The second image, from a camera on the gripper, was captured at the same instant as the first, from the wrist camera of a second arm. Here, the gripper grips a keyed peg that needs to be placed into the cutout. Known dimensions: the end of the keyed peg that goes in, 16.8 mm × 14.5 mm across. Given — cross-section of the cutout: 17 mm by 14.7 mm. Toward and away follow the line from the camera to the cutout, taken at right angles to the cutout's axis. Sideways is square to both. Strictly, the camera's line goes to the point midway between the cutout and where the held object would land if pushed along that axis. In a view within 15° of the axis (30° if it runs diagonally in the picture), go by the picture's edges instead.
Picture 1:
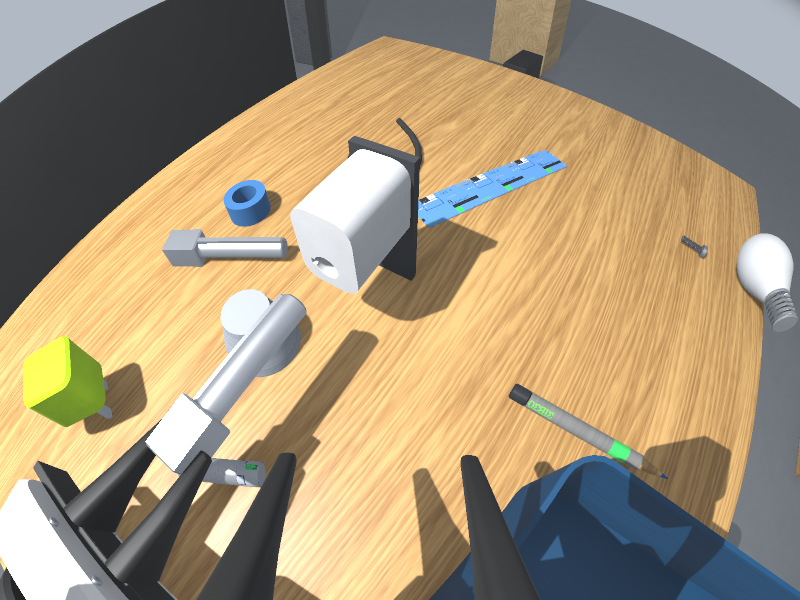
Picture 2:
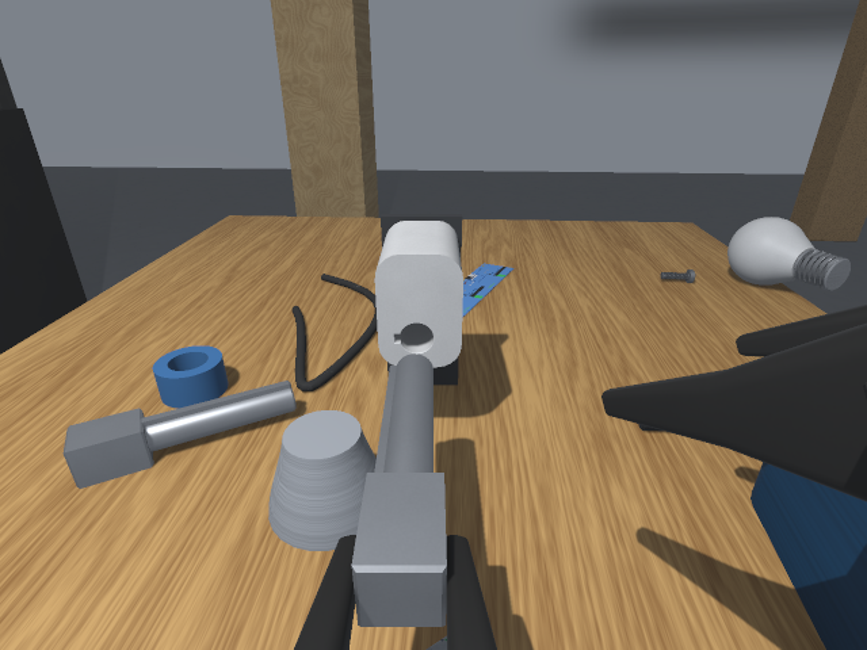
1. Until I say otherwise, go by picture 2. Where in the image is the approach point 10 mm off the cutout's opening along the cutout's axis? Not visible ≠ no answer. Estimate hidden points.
(416, 349)
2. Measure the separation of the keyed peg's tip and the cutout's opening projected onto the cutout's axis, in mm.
25.0
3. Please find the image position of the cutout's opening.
(416, 338)
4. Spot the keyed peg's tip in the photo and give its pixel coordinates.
(414, 368)
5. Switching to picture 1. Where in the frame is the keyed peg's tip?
(296, 302)
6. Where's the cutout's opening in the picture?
(326, 267)
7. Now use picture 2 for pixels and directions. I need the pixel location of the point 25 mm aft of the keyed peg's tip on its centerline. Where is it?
(412, 406)
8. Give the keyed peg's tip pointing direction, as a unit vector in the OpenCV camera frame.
[0.00, -0.45, 0.89]
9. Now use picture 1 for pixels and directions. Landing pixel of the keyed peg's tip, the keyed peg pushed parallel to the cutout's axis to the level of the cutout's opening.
(326, 267)
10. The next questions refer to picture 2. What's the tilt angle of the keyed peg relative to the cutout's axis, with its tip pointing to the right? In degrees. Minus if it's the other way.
0
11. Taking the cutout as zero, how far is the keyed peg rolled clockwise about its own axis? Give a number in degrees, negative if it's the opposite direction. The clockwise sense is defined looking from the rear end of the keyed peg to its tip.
0
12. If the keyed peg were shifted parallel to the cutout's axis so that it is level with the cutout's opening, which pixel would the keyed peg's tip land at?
(416, 338)
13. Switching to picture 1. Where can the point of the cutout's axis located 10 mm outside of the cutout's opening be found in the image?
(314, 281)
